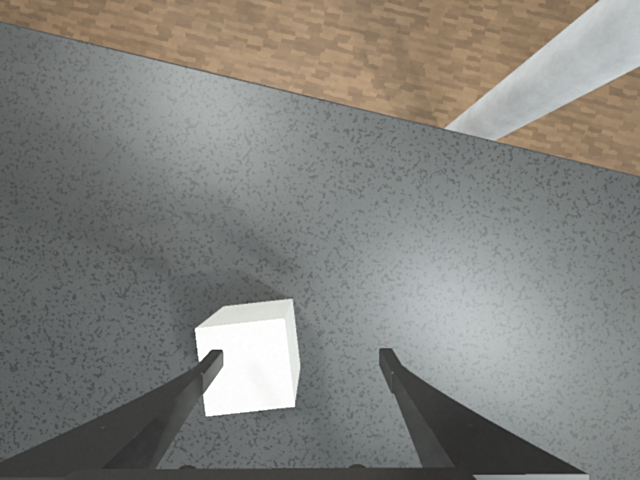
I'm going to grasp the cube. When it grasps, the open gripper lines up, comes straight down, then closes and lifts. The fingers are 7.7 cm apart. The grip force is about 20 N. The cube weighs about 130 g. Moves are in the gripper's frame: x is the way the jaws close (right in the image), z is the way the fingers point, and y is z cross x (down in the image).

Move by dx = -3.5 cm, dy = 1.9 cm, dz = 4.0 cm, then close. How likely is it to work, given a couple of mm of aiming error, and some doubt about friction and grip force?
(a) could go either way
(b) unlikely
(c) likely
c

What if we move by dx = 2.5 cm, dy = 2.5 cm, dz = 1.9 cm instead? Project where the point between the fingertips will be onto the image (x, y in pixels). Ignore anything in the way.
(348, 387)

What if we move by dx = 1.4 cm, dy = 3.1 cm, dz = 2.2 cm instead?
(329, 394)

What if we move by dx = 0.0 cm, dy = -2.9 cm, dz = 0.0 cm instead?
(300, 300)

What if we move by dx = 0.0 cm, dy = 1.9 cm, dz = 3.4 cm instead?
(305, 364)

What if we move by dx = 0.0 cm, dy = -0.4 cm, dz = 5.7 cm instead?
(306, 317)

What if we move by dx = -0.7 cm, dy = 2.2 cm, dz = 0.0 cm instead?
(288, 400)

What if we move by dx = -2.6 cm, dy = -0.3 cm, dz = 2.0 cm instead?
(256, 337)

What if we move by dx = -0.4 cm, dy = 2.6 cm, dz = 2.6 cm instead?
(297, 382)
